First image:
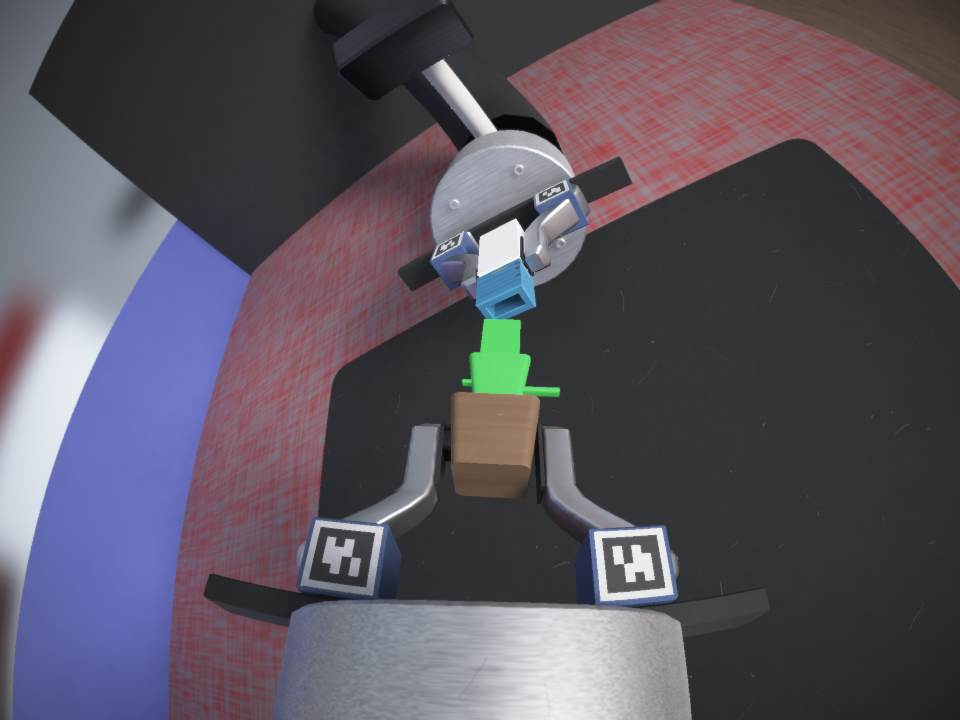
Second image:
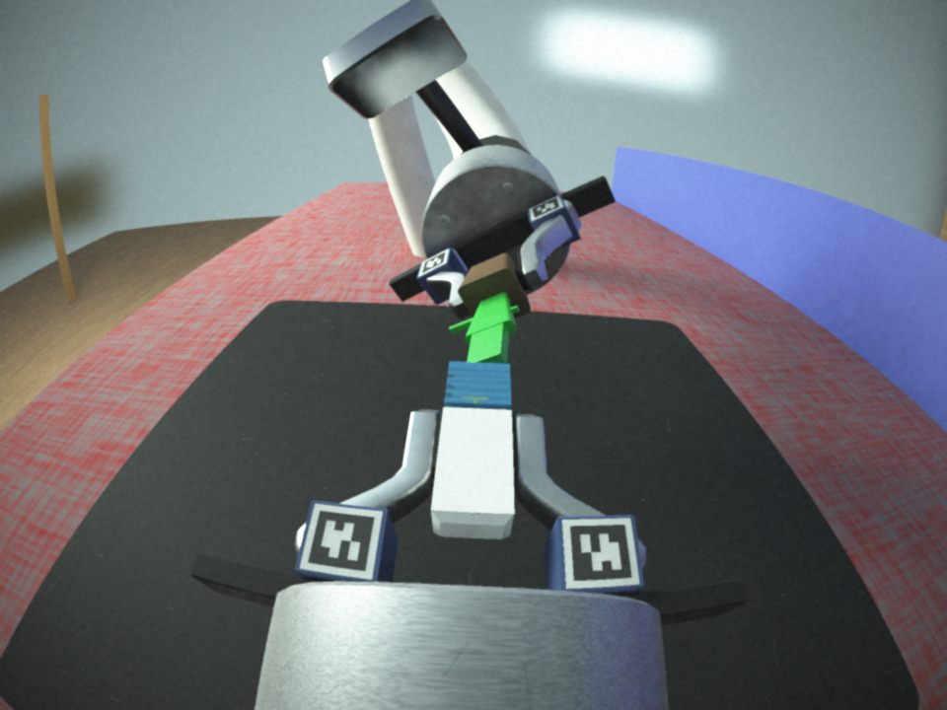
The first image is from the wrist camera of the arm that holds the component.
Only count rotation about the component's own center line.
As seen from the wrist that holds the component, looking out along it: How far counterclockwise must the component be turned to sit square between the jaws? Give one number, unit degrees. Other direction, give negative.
-2
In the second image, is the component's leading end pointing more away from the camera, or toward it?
toward
